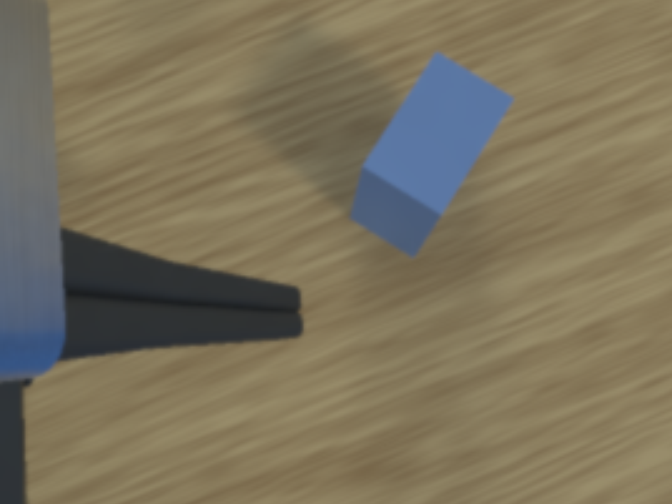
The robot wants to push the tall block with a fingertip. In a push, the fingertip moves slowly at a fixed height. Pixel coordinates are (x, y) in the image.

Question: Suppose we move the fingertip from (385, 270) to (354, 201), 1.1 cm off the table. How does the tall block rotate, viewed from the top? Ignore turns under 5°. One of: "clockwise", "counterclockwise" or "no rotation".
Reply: clockwise
